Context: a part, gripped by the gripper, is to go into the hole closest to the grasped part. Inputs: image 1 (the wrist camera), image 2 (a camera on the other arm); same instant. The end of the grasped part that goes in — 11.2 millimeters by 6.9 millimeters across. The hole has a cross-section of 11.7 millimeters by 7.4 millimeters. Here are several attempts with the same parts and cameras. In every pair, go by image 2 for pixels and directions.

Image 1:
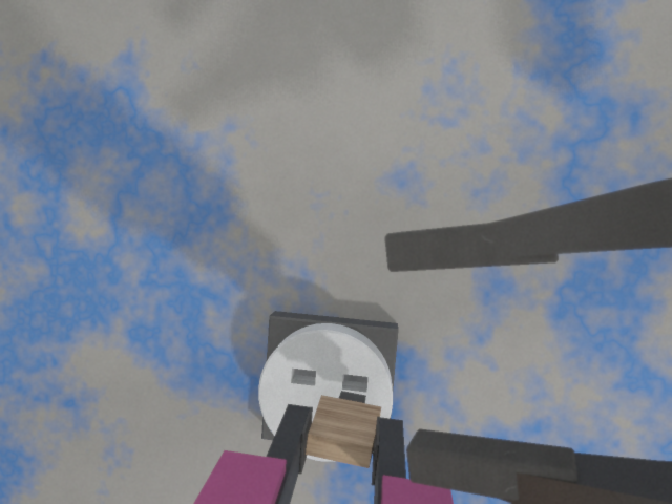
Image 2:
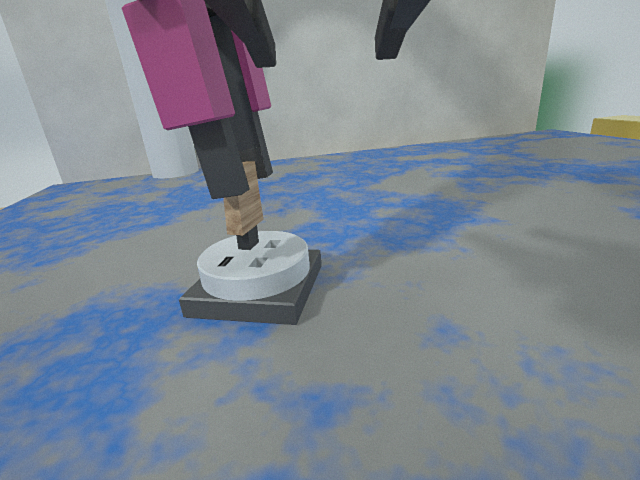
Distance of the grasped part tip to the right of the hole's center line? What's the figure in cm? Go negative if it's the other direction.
-0.36
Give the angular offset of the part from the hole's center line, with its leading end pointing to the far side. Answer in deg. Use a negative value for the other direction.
-2
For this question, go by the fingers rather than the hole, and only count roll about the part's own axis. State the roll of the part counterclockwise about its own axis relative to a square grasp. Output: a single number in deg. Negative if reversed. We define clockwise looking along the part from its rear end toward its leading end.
-2
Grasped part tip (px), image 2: (248, 246)
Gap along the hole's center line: 0.95 cm

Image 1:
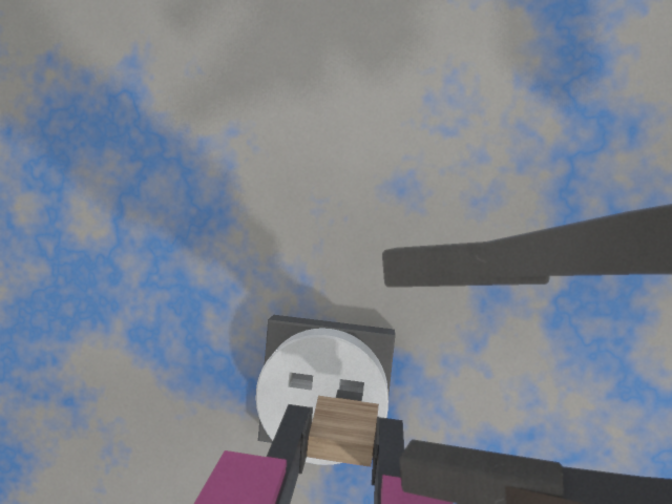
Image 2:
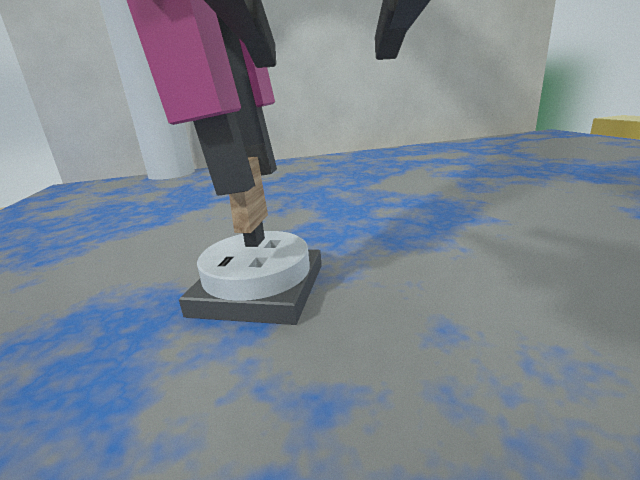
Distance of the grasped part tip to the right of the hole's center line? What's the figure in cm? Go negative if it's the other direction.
0.00
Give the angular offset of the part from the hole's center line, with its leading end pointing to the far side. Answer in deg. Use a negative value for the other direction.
0
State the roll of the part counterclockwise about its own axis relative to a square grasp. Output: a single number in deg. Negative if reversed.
0
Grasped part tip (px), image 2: (255, 242)
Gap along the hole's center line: 1.16 cm

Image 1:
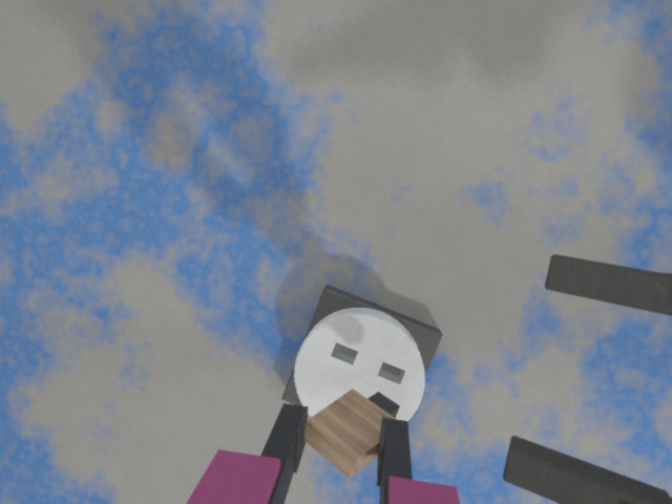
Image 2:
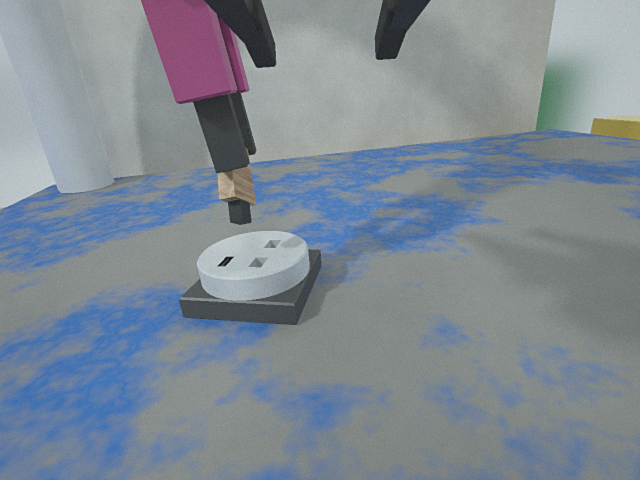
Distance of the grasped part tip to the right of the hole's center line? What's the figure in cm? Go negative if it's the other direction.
-0.55
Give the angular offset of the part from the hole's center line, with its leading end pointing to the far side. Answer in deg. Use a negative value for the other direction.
-29
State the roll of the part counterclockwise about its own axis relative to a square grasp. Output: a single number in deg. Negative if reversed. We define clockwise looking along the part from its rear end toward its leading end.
-14
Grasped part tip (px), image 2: (241, 222)
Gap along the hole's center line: 2.29 cm
